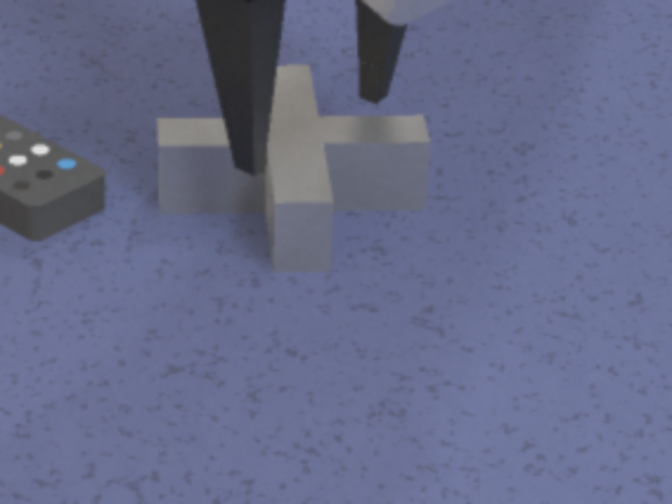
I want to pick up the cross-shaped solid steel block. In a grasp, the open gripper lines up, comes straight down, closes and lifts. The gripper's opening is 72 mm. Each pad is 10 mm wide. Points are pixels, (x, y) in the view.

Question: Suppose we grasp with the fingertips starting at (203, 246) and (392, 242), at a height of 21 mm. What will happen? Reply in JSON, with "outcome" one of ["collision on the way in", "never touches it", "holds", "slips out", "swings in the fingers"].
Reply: {"outcome": "never touches it"}
